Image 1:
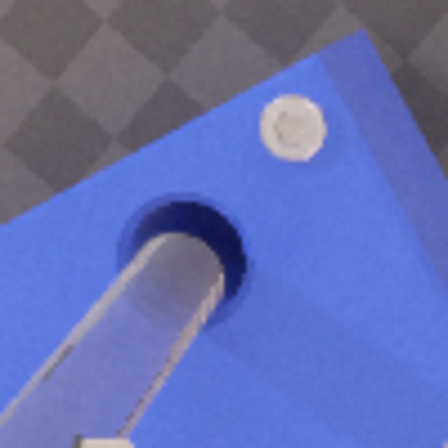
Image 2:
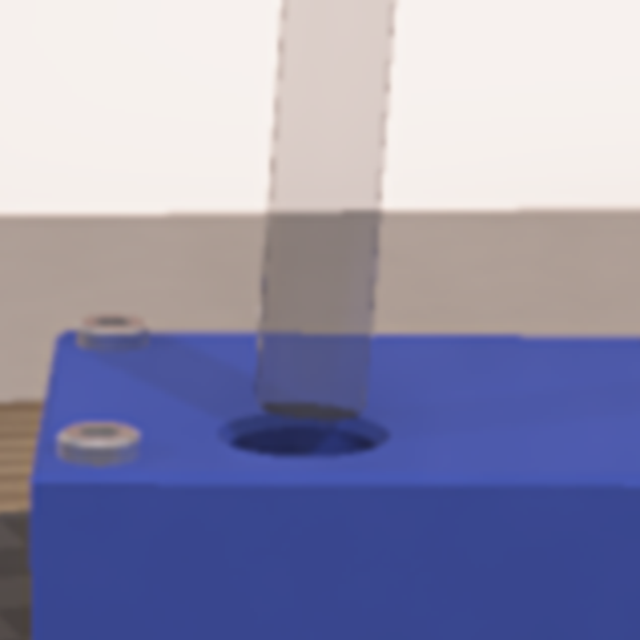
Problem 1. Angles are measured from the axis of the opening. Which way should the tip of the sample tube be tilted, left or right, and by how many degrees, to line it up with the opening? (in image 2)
Right, 4 degrees
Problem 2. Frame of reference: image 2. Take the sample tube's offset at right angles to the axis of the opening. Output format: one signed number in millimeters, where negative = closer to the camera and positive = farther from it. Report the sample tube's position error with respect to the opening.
0.9
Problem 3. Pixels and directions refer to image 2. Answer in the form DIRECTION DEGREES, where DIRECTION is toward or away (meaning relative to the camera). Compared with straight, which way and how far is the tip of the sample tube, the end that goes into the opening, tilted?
toward 6
